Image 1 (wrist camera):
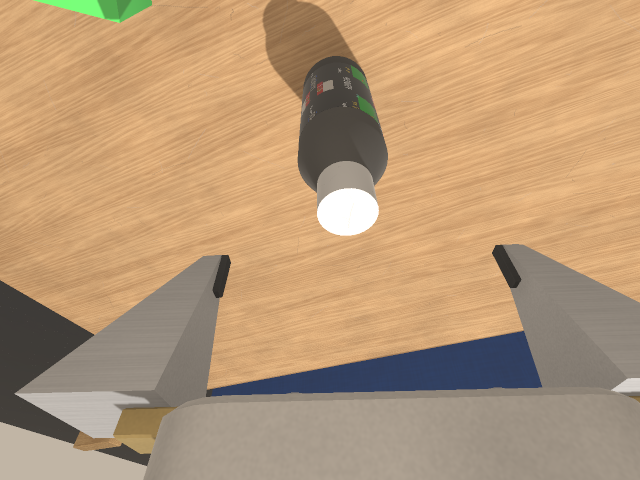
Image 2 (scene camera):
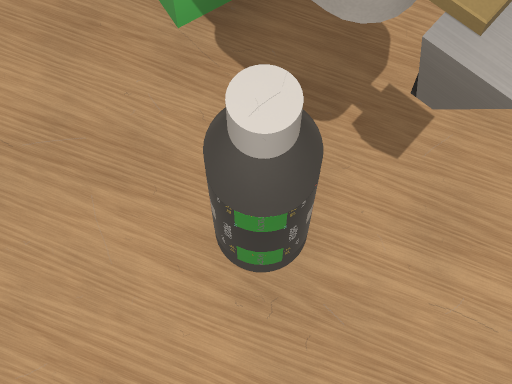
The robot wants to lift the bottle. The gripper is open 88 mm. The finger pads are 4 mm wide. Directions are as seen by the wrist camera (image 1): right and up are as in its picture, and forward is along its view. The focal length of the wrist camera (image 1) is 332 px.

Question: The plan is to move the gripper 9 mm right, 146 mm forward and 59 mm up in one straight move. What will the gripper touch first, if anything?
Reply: The bottle
